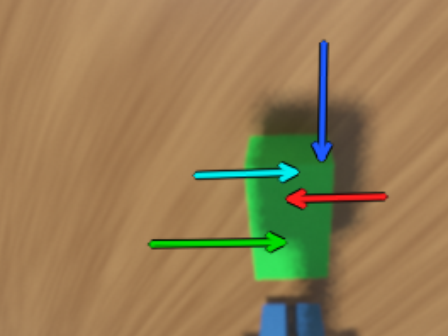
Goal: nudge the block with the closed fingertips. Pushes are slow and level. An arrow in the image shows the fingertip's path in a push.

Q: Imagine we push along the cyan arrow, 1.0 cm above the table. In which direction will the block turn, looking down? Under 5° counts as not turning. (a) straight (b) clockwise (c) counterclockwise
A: b

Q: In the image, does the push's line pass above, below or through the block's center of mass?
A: Above it

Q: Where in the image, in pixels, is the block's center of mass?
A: (289, 209)

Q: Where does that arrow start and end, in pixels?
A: From (196, 175) to (295, 172)
